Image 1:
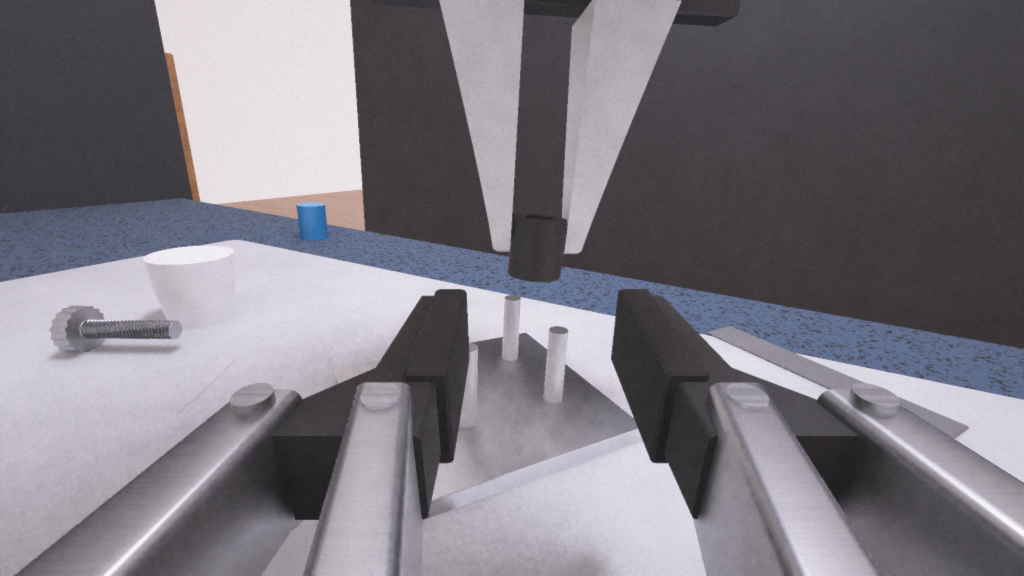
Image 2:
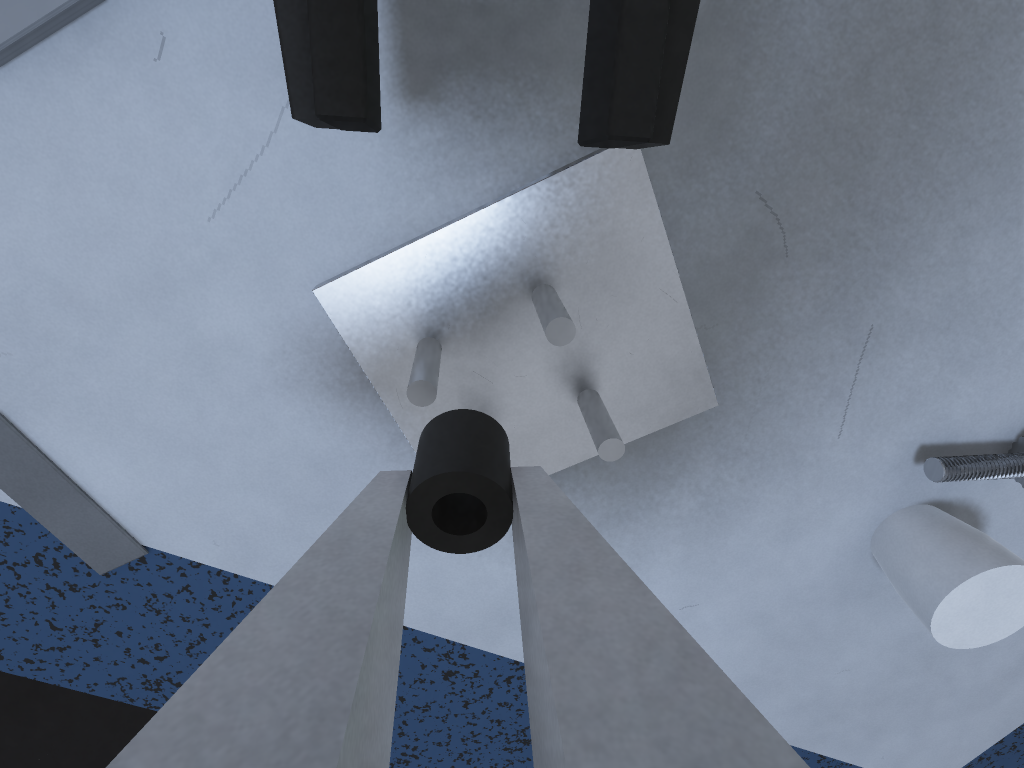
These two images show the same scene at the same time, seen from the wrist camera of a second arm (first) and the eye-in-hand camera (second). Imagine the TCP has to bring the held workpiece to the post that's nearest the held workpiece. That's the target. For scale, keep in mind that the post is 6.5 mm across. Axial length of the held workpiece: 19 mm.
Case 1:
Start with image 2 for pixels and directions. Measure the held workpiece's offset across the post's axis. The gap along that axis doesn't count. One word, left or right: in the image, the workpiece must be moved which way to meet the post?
left
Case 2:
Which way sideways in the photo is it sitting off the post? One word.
right
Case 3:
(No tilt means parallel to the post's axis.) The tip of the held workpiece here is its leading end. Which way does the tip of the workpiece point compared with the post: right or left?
Right
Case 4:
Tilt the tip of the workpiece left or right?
Left
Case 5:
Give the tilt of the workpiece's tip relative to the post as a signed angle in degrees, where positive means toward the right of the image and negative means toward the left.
+2°
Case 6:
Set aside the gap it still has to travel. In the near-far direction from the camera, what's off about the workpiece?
It's too far from the camera.
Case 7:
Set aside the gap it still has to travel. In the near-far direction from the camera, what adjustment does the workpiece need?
Move it nearer the camera.
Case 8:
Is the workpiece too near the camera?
No
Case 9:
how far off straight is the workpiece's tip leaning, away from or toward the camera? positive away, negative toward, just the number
-3°
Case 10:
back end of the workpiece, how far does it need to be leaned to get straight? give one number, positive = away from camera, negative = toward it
-3°
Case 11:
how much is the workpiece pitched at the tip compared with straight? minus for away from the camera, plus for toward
+3°
